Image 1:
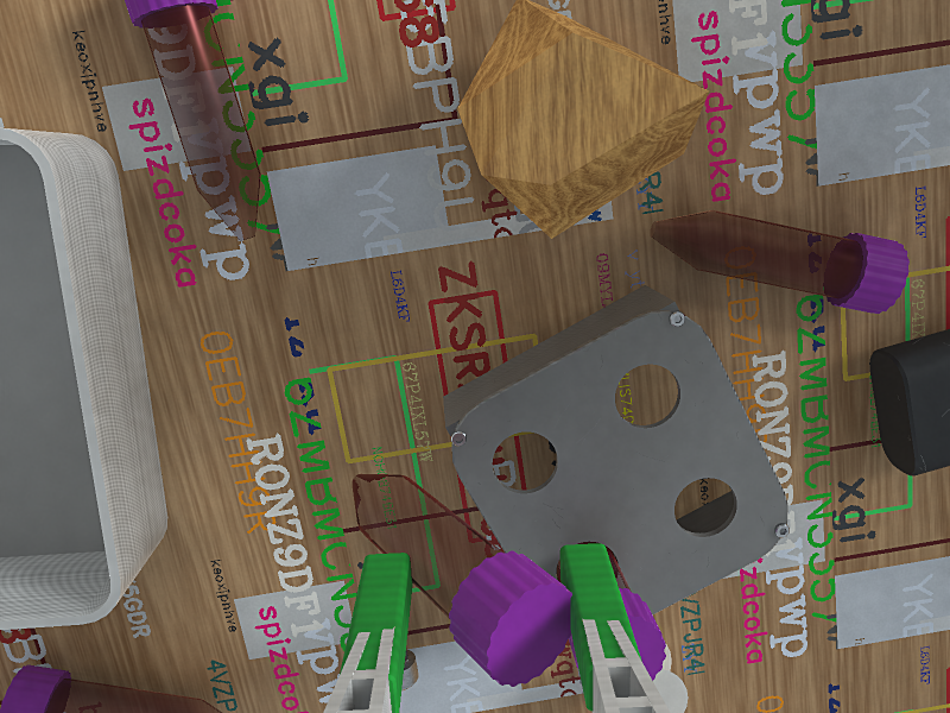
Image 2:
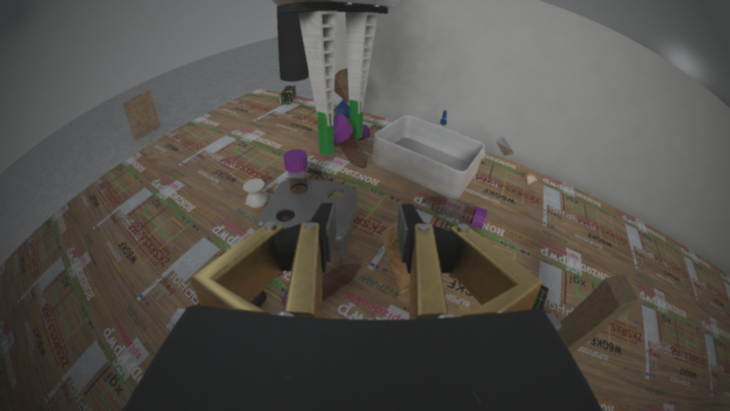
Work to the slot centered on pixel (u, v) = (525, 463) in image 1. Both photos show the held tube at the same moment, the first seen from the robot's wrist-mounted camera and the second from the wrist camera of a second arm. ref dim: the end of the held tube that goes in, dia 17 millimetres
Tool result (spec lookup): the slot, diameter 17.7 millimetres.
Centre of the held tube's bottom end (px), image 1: (359, 481)
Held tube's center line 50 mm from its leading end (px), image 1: (471, 580)
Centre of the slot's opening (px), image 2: (335, 194)
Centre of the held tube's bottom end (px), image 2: (364, 166)
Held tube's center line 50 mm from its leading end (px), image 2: (344, 137)
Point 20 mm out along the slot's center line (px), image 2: (335, 177)
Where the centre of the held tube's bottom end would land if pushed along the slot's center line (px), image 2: (363, 174)
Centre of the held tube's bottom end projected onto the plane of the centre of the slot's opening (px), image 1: (362, 467)
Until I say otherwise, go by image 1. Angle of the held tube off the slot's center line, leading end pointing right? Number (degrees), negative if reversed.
-31
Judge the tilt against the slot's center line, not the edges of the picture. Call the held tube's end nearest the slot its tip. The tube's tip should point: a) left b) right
b
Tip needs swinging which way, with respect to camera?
Away from the camera.
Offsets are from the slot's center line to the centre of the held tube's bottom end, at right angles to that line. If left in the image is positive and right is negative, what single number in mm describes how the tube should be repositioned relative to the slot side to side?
-43.5 mm
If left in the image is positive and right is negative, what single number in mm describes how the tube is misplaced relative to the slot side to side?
+43.5 mm
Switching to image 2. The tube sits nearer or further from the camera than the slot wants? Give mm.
Further, 33.8 mm.
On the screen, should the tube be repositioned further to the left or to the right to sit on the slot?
It should be repositioned further to the left.
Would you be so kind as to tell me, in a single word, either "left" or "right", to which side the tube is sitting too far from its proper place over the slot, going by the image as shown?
right
